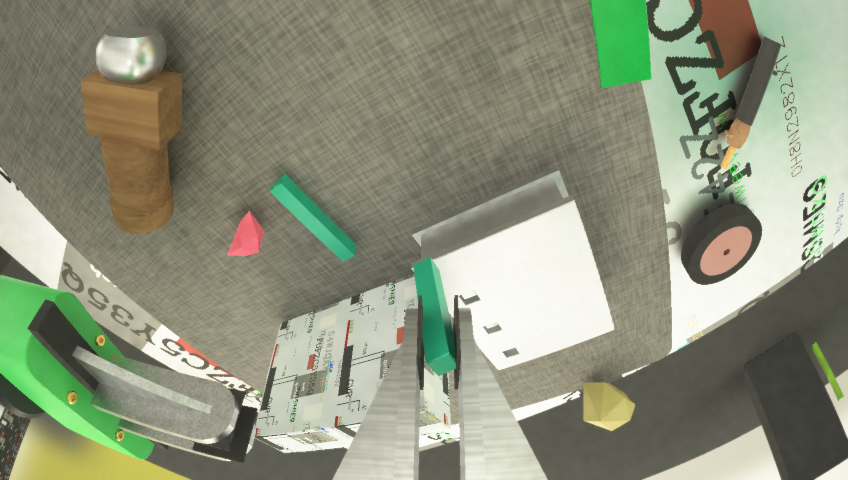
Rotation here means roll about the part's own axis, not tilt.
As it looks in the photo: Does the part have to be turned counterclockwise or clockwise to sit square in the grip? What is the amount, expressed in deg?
28° clockwise

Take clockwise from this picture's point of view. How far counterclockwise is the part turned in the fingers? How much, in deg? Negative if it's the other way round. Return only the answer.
28

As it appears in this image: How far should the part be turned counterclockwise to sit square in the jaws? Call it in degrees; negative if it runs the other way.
-28

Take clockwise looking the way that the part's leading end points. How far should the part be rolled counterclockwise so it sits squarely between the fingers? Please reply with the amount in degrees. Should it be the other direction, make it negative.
-28

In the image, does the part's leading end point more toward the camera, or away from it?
away
